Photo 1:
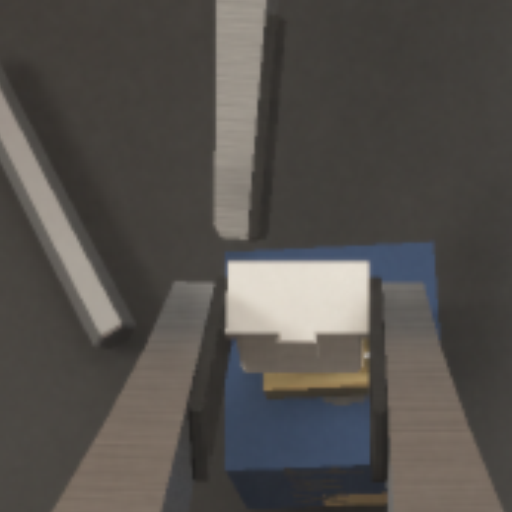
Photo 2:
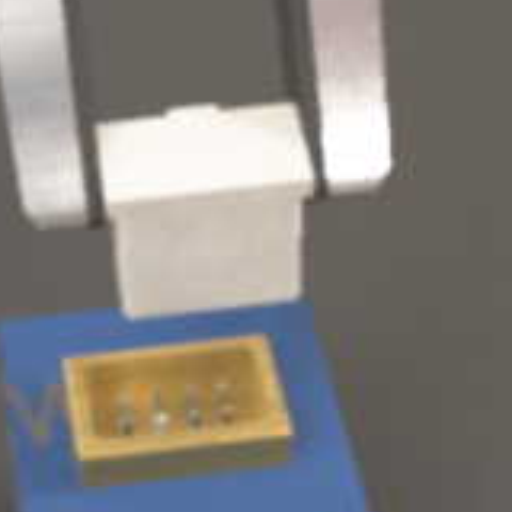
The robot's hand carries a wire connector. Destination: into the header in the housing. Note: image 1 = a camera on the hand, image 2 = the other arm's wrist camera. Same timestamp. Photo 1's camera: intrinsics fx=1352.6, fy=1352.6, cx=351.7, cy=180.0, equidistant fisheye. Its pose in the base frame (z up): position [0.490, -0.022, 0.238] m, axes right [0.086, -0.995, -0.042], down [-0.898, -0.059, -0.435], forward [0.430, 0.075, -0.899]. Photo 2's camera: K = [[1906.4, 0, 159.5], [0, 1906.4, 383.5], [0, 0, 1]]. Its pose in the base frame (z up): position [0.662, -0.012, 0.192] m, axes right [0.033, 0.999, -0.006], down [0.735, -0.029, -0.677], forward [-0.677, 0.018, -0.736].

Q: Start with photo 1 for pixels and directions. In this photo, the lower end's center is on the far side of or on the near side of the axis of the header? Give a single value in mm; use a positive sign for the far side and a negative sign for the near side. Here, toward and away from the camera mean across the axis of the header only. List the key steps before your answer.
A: Photo 1: lower end at (302, 342), header at (331, 342)
Photo 2: lower end at (206, 275), header at (175, 392)
Let g be the gap along the axis, d the offset away from photo 1's camera, and s the offset to the right in photo 1
s ≈ -3.7 mm
In photo 1 it looks 0.7 mm out along the axis: 0.33 g + 0.94 d + 0.03 s = 0.7
In photo 2 it looks 10.1 mm out along the axis: 0.67 g - 0.7 d - 0.24 s = 10.1
Solving: g = 10.7 mm, d = -2.9 mm
Answer: -2.9
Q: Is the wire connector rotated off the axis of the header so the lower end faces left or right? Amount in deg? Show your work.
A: Lower end at (302, 342)
10 mm back along its center line: (299, 311)
If it were straight, that would be at (295, 315)
The difference has a component of 3.8 px right
At about 8.38 px/mm, that's 3.8 / 8.38 = 0.5 mm
Its top leans asin(0.5 / 10) = 3° that way, so its lower end points left
Answer: 3° left
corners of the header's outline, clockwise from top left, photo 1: (273, 313), (388, 308), (391, 372), (274, 377)
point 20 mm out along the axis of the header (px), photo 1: (322, 289)
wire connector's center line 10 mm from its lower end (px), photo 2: (203, 192)
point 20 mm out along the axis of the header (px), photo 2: (175, 226)
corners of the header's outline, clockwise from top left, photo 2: (82, 365), (252, 345), (271, 419), (95, 441)
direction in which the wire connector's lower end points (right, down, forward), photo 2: [0.04, 0.64, 0.76]
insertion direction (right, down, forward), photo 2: [0.01, 0.68, 0.74]
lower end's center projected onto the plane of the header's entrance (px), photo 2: (204, 360)
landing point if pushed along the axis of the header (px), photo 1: (308, 368)
